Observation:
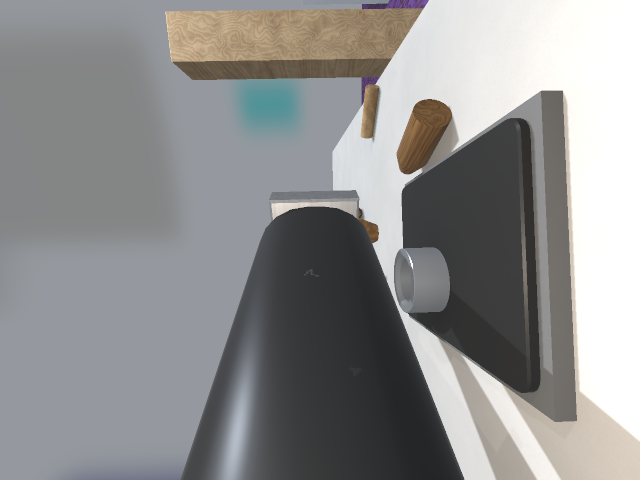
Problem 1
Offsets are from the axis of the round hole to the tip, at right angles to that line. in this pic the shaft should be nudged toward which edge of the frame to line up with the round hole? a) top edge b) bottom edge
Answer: b
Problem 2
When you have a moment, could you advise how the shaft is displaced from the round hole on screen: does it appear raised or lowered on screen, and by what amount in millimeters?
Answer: Raised, 27 mm
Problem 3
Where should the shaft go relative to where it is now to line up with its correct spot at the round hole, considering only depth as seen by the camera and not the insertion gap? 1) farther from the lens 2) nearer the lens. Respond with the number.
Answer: 2
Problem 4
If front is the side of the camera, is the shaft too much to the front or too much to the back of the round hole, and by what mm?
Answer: Too much to the back, 21 mm.
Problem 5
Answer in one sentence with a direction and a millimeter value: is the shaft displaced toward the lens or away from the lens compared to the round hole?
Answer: It is displaced 21 mm away from the lens.
